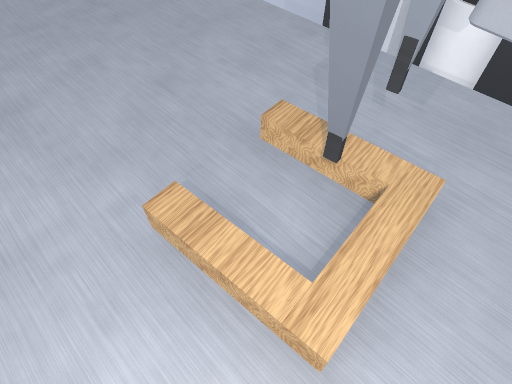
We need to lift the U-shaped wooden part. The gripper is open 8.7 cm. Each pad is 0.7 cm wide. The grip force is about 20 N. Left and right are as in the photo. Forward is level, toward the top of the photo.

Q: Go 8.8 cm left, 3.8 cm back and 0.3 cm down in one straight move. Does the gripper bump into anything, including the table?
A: No.
